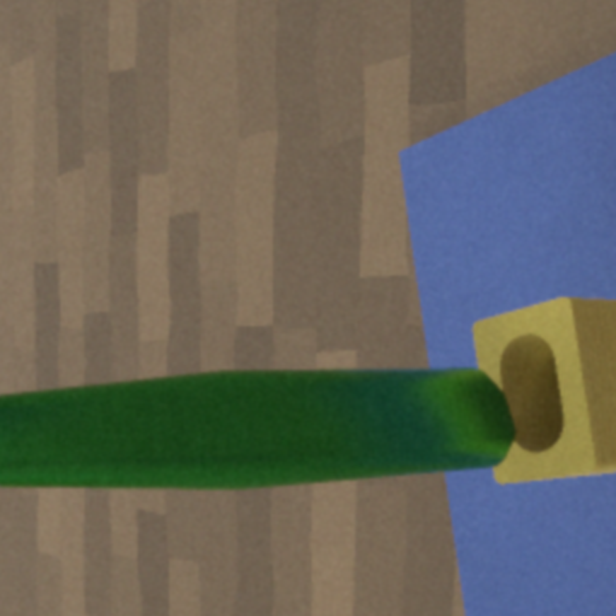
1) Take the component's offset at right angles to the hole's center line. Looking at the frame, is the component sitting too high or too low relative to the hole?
Too low
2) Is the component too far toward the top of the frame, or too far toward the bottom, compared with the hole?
Too far toward the bottom
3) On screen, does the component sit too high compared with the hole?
No
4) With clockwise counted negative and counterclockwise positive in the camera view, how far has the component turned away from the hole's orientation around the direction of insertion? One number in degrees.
+10°
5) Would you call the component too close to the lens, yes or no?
No
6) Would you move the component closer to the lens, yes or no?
Yes
